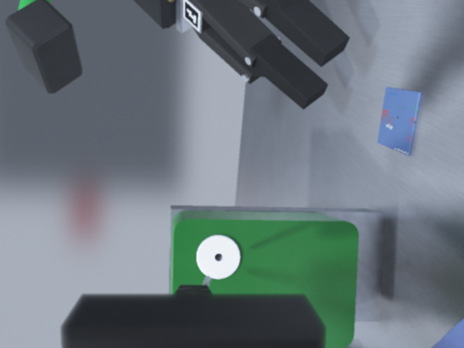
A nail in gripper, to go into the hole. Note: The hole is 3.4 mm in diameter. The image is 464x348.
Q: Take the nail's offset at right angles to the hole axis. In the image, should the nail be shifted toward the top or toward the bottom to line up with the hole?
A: Toward the top
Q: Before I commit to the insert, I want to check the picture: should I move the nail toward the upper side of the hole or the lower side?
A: Move it toward the upper side in the picture.
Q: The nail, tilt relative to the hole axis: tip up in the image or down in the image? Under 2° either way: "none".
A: Up
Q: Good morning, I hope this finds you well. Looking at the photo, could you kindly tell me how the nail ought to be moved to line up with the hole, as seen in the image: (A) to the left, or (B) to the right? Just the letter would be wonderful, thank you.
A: B
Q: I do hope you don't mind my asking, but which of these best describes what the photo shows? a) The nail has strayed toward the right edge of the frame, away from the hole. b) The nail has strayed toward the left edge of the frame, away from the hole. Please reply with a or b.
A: b
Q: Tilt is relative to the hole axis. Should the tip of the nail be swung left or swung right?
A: It should be swung left.
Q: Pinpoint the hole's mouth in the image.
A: (218, 257)
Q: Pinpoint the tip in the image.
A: (209, 275)
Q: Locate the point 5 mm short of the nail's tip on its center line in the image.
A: (207, 280)
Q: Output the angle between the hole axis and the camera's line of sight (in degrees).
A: 13°
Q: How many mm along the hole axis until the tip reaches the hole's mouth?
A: Can't tell exactly when looking along the axis: about 9 to 28 mm. A side view would settle it.
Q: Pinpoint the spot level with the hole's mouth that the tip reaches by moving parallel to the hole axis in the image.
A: (205, 268)
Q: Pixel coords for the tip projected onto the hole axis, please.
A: (223, 264)
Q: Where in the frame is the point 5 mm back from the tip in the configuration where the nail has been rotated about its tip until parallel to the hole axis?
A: (210, 279)
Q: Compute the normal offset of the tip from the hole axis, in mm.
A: 6.6 mm
